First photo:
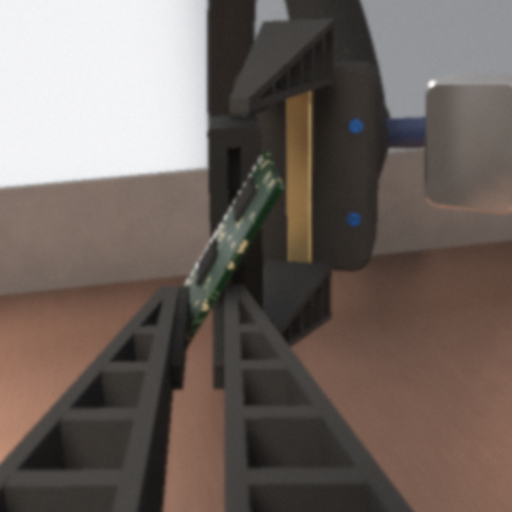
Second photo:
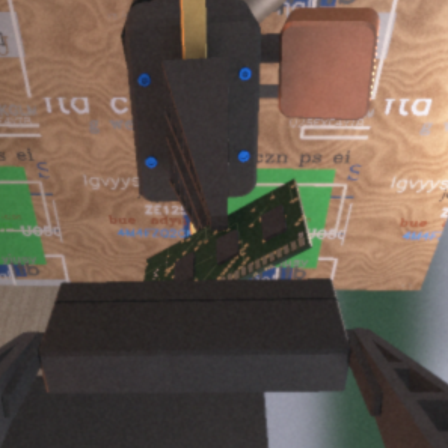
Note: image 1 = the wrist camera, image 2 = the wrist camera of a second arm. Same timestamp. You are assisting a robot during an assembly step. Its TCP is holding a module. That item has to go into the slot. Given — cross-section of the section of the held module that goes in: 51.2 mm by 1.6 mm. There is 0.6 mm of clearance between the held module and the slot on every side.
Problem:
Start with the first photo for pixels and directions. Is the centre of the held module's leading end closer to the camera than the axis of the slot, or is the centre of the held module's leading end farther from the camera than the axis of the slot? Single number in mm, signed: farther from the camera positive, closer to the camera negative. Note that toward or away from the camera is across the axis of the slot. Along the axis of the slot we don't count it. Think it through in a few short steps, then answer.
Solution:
The first photo: leading end at (206, 254), slot at (236, 261)
The second photo: leading end at (219, 291), slot at (195, 300)
Let g be the gap along the axis, d the offset away from the first photo's camera, and s the offset to the right in the first photo
s ≈ -6.8 mm
In the first photo it looks -1.7 mm out along the axis: 0.31 g + 0.95 d + 0.06 s = -1.7
In the second photo it looks 2.6 mm out along the axis: 0.62 g - 0.07 d + 0.78 s = 2.6
Solving: g = 12.1 mm, d = -5.3 mm
Answer: -5.3

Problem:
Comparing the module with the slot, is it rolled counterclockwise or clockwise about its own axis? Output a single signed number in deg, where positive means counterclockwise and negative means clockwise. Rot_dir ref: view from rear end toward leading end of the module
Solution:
-31

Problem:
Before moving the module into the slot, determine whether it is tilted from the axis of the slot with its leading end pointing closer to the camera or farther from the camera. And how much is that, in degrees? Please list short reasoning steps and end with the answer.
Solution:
Leading end at (206, 254)
30 mm back along its center line: (201, 308)
If it were straight, that would be at (201, 308)
The difference has a component of 0.0 px closer to the camera
At about 5.44 px/mm, that's 0.0 / 5.44 = 0.0 mm
Its rear end leans asin(0.0 / 30) = 0° that way
Answer: 0°

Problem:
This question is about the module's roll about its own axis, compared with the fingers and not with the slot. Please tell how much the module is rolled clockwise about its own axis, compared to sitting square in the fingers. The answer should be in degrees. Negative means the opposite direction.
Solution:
31

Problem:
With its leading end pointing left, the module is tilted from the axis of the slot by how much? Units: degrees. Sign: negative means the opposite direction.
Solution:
0
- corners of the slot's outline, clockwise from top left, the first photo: (228, 148), (240, 148), (244, 365), (233, 365)
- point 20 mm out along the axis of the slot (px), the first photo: (238, 292)
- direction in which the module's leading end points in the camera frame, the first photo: [0.04, -0.24, 0.97]
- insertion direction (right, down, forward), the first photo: [0.04, -0.24, 0.97]
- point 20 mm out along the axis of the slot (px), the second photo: (197, 253)
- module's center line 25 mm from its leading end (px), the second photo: (218, 238)
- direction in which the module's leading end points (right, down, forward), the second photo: [-0.03, 0.61, -0.79]
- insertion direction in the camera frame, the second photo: [-0.03, 0.61, -0.79]
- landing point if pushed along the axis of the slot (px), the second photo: (220, 322)
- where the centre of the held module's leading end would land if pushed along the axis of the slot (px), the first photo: (207, 238)
